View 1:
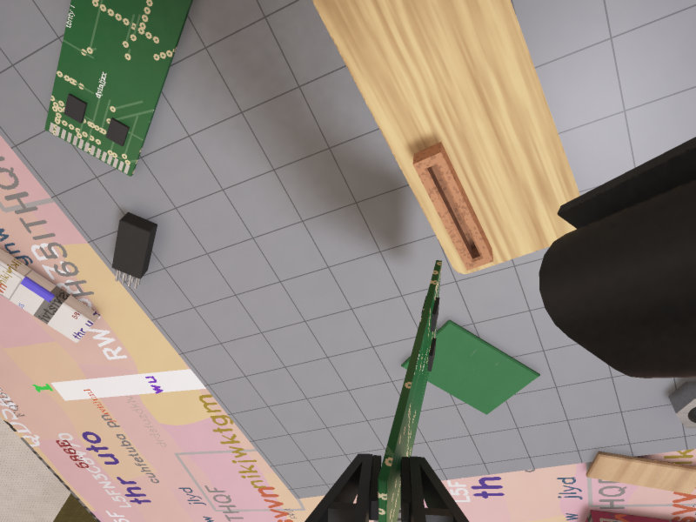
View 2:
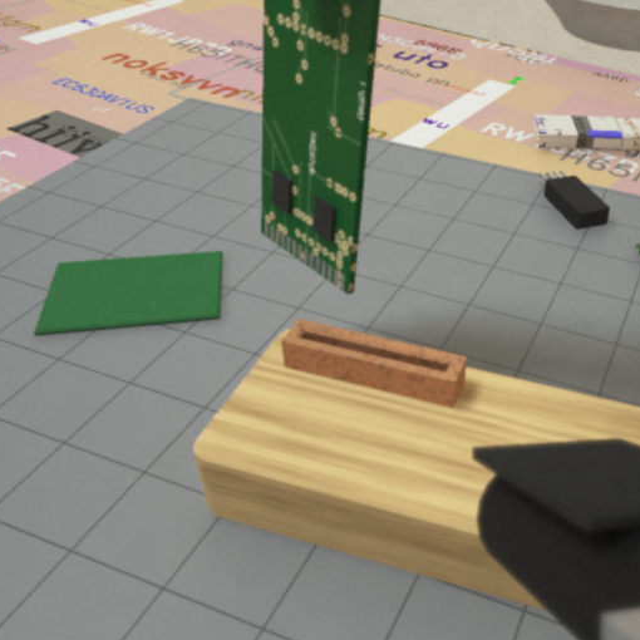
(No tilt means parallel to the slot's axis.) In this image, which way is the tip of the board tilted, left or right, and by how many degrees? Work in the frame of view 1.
Right, 7 degrees
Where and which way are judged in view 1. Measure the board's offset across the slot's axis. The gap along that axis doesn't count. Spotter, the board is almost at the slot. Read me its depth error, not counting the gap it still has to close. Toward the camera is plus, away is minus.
-25 mm
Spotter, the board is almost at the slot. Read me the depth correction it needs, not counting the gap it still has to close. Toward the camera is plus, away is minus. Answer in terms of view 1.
+25 mm
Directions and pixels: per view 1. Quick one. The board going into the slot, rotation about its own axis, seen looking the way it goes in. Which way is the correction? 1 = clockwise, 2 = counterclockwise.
2
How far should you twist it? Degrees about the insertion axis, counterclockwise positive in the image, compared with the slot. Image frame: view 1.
+27
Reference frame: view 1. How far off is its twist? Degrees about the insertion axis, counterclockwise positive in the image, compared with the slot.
-27
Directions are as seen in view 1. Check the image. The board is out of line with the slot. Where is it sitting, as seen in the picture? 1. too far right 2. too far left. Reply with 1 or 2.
2
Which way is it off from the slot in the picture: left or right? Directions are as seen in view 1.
Left
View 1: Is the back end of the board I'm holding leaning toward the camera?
Yes.
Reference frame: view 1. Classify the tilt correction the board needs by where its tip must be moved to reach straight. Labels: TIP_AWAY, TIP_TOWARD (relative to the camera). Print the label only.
TIP_TOWARD
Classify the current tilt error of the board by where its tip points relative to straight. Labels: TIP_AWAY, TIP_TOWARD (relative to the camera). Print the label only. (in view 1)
TIP_AWAY
